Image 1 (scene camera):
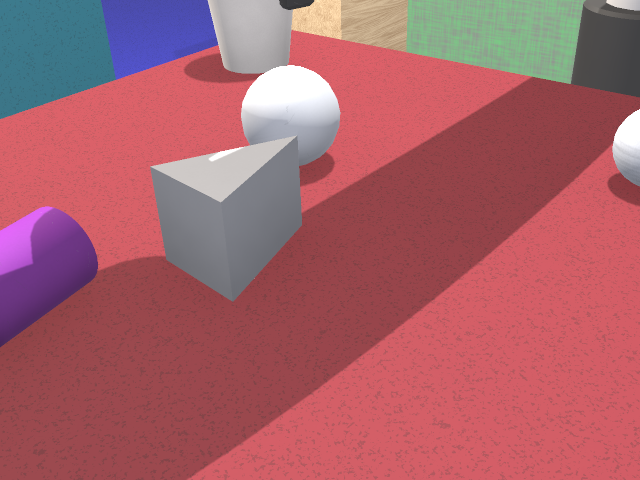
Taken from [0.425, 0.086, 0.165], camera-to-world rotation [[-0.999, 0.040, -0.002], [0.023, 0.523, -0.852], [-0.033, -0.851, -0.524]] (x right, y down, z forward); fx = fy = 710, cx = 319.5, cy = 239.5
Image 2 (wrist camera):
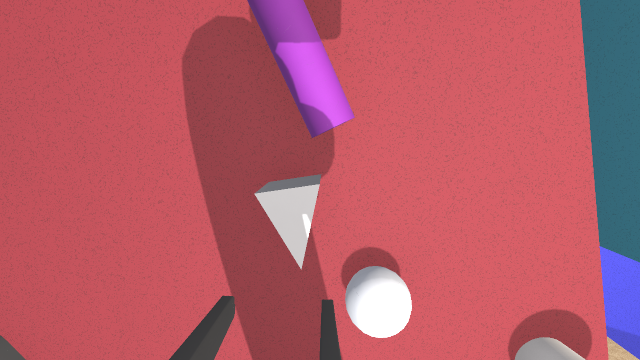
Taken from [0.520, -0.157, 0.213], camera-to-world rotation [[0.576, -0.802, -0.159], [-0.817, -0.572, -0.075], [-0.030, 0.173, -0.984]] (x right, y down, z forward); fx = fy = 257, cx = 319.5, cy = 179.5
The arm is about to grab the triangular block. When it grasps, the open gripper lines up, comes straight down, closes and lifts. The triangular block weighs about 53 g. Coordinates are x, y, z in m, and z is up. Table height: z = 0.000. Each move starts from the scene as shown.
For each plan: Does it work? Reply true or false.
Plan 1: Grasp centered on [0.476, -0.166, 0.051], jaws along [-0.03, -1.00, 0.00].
false
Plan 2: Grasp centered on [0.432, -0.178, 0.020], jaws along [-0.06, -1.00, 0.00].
true
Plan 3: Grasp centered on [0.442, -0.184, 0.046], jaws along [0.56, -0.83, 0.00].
false
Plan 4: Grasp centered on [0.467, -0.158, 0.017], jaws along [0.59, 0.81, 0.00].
false
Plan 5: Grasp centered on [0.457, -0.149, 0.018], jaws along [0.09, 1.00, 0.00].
false
